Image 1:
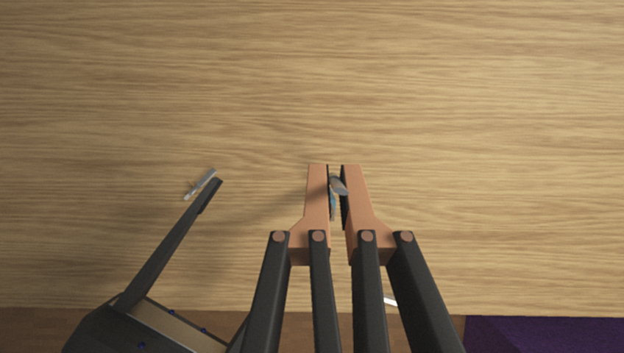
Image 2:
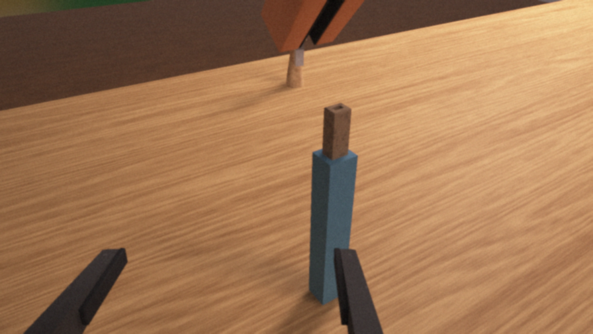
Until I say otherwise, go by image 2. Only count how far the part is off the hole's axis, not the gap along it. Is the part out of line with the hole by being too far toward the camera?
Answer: No
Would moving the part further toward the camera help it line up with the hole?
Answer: Yes
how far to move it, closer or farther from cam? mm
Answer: closer, 23.9 mm
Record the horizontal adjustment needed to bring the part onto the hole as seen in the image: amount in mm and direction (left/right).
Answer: 16.6 mm right
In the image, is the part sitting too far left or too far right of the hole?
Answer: Left
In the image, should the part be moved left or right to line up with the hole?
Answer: Right
